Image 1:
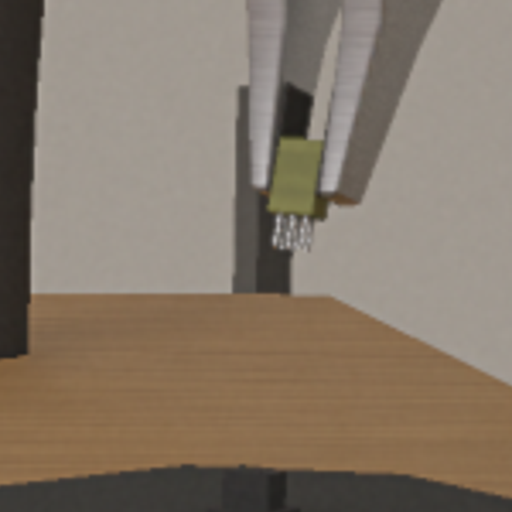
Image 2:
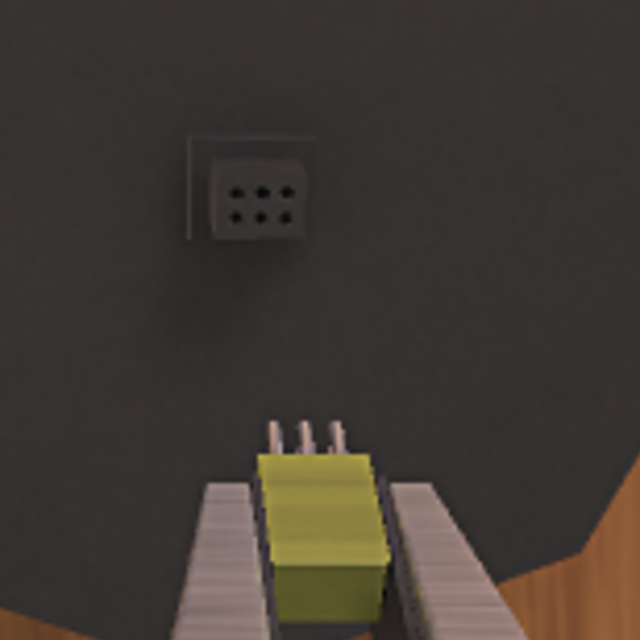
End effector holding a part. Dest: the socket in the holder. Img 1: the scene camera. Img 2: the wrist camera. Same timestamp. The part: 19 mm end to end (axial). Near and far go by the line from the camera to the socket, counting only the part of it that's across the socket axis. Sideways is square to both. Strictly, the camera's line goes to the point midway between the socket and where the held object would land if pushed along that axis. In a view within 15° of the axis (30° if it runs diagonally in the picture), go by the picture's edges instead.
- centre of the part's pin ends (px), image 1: (291, 249)
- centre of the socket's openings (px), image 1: (254, 469)
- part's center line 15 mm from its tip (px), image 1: (305, 166)
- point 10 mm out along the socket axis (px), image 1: (256, 413)
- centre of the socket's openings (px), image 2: (261, 206)
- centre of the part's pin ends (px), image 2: (302, 438)
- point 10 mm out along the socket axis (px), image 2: (274, 232)
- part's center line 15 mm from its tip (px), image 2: (321, 556)
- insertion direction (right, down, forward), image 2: [-0.04, -0.44, 0.90]
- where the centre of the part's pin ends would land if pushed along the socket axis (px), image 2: (248, 298)
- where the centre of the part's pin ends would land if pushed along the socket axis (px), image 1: (285, 462)
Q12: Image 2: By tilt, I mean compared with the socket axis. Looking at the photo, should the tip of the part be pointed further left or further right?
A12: It should be pointed further left.
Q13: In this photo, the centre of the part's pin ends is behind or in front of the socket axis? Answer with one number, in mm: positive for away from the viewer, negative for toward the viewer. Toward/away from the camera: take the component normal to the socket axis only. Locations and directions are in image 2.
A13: +8.4
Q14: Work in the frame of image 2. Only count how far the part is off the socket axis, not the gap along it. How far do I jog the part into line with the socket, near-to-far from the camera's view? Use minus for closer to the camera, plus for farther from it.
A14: -8.4 mm
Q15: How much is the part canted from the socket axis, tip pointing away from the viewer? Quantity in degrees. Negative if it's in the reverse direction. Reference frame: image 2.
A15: -11
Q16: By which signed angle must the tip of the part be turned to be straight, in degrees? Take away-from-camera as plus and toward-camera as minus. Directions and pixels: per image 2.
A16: +11°
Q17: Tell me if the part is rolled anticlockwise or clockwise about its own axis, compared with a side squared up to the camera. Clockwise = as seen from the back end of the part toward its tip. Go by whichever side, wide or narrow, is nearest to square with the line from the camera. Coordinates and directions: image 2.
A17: clockwise
